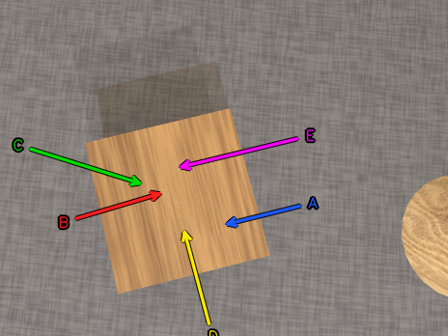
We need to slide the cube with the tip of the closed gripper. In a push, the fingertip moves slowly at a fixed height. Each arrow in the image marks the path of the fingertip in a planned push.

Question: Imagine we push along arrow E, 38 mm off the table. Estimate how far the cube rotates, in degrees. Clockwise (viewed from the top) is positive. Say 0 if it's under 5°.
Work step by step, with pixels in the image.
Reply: The push goes from (297, 138) to (181, 166).
In the image, it goes mostly left.
The center of mass is at (176, 202).
The push's line passes above the center of mass.
Pushing left, above the center of mass, turns it counterclockwise.
Answer: -21
